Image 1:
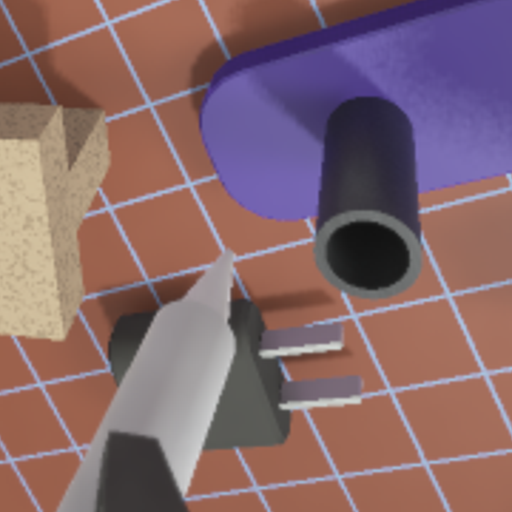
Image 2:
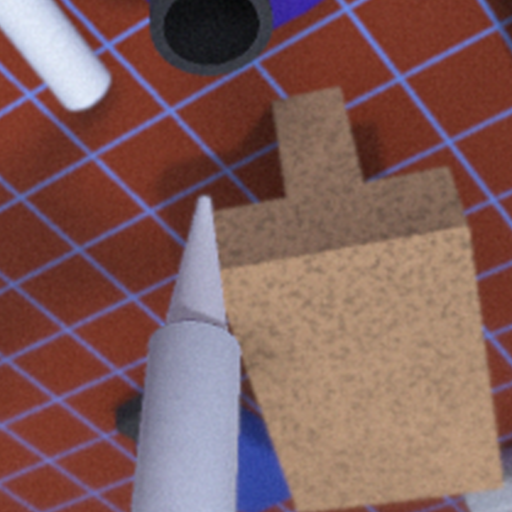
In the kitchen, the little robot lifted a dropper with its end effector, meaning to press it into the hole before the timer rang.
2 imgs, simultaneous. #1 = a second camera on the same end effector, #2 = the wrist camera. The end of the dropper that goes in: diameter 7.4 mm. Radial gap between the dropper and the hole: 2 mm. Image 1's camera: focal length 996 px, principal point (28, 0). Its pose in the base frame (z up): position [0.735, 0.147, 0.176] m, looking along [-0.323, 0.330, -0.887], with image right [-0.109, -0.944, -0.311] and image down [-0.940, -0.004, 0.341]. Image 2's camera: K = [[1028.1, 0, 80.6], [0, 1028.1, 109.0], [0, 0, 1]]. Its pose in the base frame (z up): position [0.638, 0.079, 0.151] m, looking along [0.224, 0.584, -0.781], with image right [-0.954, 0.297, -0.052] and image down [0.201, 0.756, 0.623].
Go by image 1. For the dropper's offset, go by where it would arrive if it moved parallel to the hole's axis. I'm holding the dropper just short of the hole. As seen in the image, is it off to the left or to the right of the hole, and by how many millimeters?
To the left, 18.4 mm

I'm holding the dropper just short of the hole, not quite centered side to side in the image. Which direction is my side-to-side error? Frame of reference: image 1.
Leftward.

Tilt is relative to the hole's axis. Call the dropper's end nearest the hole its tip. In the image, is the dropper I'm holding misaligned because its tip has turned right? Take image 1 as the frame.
Yes

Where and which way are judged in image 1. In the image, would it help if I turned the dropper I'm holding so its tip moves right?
No

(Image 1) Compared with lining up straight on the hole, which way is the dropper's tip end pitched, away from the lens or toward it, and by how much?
Away from the lens, 6°

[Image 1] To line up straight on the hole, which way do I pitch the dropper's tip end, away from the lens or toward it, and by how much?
Toward the lens, 6°

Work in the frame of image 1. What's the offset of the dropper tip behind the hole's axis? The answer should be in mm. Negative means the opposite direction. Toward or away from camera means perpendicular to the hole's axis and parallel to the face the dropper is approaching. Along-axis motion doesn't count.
-3.2

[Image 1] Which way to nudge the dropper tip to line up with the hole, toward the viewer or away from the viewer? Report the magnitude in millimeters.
3.2 mm away

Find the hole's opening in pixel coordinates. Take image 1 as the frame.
(367, 255)

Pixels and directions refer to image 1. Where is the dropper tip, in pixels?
(228, 254)

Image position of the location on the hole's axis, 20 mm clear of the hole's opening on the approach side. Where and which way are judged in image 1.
(365, 346)

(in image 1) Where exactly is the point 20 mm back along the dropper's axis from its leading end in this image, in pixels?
(195, 332)

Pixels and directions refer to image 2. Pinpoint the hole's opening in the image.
(211, 26)

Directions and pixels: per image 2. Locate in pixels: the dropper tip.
(204, 200)

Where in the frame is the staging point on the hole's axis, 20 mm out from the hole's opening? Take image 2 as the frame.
(220, 133)

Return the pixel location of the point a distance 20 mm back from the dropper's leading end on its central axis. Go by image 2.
(195, 336)

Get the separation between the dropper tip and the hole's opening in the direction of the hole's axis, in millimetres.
10.6

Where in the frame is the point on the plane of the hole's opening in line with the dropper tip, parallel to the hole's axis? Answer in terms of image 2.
(201, 144)

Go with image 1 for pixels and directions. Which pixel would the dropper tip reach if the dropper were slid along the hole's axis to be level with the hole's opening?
(238, 213)

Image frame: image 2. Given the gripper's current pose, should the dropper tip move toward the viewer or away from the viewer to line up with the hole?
toward
